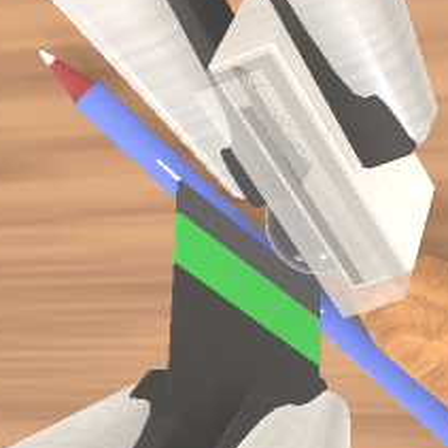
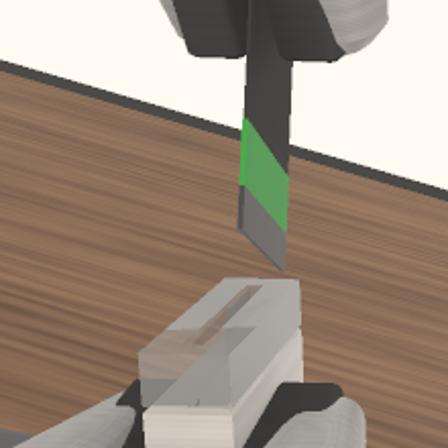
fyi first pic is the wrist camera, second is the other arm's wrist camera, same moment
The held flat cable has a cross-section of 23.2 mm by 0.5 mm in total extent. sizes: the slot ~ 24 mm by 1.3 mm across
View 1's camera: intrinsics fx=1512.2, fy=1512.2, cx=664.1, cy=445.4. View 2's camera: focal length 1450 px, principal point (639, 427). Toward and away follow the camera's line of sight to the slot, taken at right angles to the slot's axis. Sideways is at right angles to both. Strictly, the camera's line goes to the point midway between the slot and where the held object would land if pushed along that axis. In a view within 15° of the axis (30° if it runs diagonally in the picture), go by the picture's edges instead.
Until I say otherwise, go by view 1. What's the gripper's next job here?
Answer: Swing the held flat cable's rear end 16 deg left and 15 deg to the near side, pivoting on its leading end. Twist it 3 deg clockwise, as seen from its rear end. Move the held flat cable 3.6 mm right and 2.3 mm to the near side. Then guide it straight in.
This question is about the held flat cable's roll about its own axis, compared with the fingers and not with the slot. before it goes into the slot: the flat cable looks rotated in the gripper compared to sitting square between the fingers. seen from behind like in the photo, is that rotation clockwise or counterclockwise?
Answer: counterclockwise
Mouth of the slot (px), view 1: (304, 201)
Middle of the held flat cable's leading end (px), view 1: (253, 238)
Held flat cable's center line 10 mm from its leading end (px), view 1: (251, 318)
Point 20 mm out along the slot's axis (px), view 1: (262, 313)
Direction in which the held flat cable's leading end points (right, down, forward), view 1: [-0.10, -0.88, 0.46]
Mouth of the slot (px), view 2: (226, 312)
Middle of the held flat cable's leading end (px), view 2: (263, 252)
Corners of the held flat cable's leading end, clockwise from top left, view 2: (238, 230), (243, 230), (284, 270), (279, 270)
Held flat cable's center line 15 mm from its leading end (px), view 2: (269, 100)
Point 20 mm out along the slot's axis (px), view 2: (214, 107)
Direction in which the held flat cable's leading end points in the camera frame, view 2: [-0.03, 1.00, -0.06]
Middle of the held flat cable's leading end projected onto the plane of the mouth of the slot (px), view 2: (266, 316)
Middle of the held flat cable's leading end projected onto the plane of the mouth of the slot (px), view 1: (266, 204)
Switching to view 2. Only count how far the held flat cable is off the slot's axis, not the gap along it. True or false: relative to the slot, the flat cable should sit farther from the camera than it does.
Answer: True
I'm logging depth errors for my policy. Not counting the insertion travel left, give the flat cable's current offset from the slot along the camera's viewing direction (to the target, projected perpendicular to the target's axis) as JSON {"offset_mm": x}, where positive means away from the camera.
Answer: {"offset_mm": -2.1}
